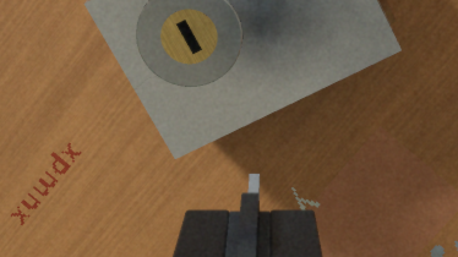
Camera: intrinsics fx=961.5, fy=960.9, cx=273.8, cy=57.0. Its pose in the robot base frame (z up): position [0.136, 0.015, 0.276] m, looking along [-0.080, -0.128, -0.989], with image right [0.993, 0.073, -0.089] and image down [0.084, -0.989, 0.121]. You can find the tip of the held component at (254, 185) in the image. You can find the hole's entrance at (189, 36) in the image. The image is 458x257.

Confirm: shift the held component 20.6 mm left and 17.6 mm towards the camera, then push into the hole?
Not yet. Turn the held component 27° counterclockwise, as seen from its back end. Then make that move, and guide it straight in.
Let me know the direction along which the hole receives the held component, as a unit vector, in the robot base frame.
[-0.10, 0.16, -0.98]
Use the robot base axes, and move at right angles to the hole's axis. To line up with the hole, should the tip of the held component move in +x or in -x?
-x
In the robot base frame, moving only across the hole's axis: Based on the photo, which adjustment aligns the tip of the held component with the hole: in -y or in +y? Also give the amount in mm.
+y, 19.2 mm
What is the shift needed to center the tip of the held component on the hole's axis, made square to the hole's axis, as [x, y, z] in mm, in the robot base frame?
[-18.4, 19.2, 5.1]
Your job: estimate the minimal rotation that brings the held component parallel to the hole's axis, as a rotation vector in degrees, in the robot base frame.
[0, 0, 0]
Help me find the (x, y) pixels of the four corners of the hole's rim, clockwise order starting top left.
(175, 23), (185, 19), (202, 49), (192, 54)
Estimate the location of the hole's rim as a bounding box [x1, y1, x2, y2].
[175, 19, 202, 54]
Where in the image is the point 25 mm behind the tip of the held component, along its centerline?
(251, 242)
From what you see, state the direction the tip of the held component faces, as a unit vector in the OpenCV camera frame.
[0.01, -0.30, 0.95]
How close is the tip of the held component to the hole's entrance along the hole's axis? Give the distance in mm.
43.6 mm
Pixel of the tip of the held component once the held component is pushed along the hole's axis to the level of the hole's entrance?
(258, 114)
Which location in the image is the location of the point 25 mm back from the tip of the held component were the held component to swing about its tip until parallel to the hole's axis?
(252, 241)
